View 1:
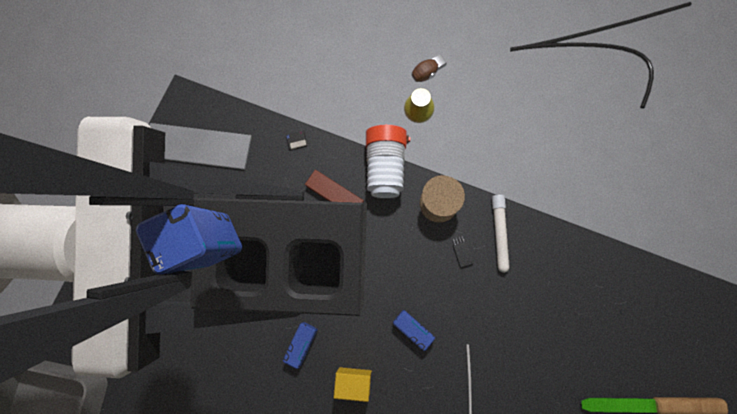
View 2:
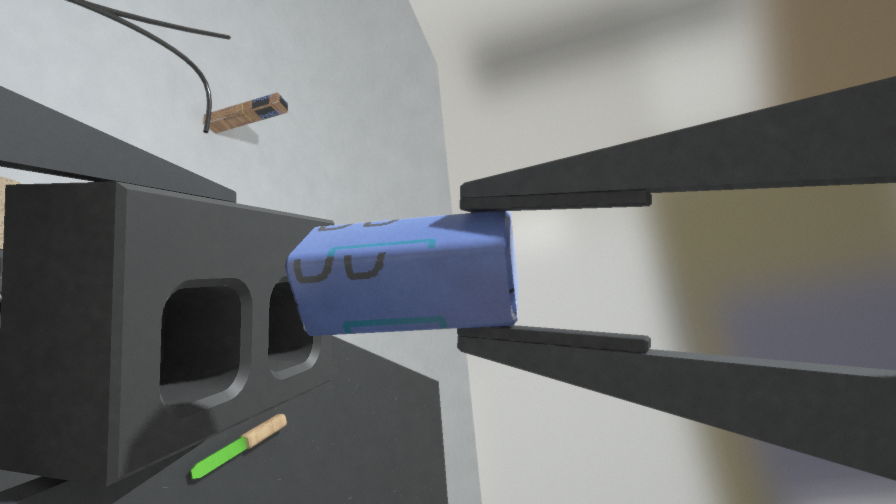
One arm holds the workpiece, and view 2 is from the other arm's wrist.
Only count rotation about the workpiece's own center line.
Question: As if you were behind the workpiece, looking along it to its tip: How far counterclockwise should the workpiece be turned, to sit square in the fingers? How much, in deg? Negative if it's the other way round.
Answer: -27
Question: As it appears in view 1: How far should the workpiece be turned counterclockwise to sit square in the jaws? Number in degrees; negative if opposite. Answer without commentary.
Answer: -27
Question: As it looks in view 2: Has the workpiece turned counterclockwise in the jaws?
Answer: Yes
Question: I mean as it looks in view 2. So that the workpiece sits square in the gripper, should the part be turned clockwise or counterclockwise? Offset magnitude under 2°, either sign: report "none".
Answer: Clockwise
